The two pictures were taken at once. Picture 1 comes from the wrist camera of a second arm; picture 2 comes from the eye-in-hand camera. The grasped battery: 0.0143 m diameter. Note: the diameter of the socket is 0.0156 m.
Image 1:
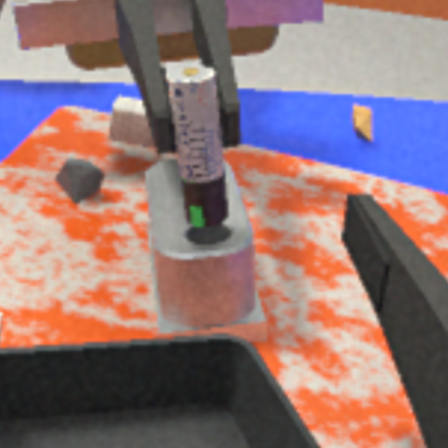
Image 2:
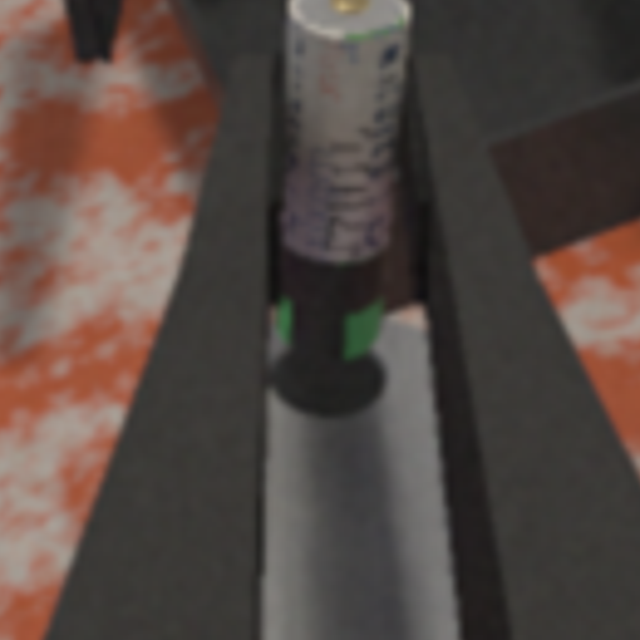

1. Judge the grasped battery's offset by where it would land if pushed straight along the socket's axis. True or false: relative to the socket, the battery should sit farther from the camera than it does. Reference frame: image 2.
False

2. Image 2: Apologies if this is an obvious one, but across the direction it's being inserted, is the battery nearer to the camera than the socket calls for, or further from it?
further

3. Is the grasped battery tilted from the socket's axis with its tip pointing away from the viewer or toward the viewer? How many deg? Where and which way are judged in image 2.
0°

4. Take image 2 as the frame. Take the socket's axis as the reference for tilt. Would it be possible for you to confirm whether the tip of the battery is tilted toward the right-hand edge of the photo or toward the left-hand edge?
It is tilted toward the left-hand edge.

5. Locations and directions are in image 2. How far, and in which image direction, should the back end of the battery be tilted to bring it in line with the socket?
2° to the left
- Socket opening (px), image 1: (208, 232)
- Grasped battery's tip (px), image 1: (207, 217)
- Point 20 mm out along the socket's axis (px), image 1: (204, 178)
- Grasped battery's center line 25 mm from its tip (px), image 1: (199, 148)
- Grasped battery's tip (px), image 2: (328, 326)
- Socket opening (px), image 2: (328, 375)
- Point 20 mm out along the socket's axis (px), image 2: (329, 259)
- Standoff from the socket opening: 6.9 mm
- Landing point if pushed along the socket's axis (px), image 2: (327, 365)
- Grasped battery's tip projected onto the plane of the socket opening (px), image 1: (208, 235)
